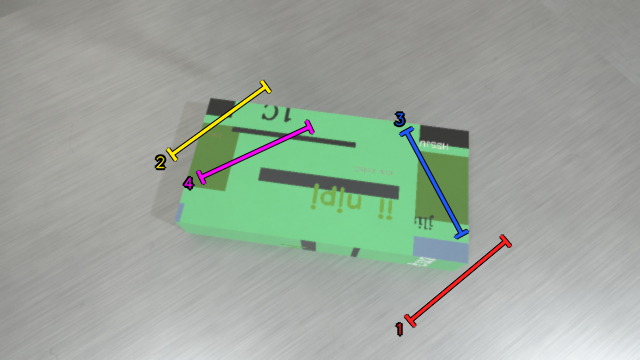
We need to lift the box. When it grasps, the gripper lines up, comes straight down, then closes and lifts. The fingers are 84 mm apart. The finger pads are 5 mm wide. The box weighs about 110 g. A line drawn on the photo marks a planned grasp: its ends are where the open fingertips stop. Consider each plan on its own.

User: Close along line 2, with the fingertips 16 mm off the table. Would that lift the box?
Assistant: No

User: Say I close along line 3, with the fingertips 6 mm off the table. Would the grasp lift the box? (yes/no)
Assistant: no

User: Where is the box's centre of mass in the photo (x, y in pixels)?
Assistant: (328, 181)
